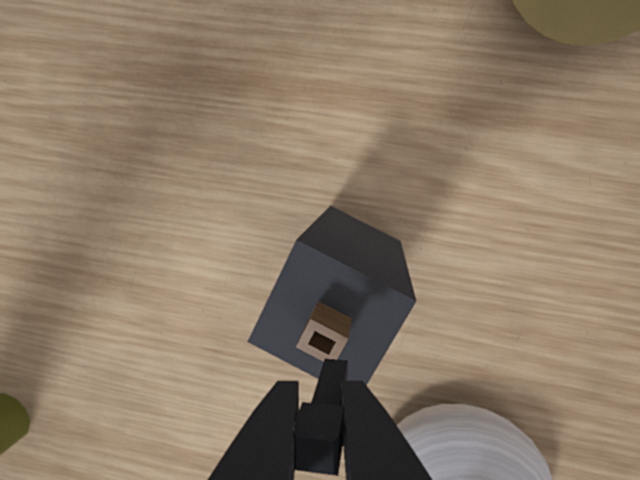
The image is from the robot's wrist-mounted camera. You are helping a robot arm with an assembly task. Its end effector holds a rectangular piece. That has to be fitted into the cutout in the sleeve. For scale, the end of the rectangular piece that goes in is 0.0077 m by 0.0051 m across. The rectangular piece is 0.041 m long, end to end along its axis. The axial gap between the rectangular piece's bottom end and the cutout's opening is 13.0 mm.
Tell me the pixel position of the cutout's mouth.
(321, 343)
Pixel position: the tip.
(336, 366)
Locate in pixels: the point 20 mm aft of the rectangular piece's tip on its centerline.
(327, 402)
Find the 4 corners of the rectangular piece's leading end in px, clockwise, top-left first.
(324, 358), (348, 360), (347, 374), (324, 372)
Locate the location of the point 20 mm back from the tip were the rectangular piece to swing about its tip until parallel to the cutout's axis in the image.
(328, 403)
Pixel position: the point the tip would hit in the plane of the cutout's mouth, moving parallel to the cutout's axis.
(339, 347)
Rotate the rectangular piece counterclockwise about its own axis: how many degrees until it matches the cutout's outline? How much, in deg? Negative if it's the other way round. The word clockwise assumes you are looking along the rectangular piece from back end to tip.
-26
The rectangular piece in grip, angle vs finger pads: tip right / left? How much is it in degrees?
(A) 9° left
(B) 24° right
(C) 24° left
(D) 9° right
D
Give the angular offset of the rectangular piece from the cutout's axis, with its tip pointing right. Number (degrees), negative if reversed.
1
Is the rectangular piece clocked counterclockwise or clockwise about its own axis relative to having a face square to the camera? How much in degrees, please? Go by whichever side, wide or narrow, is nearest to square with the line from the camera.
counterclockwise, 12°
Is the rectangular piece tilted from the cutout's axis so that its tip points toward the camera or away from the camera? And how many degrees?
0°
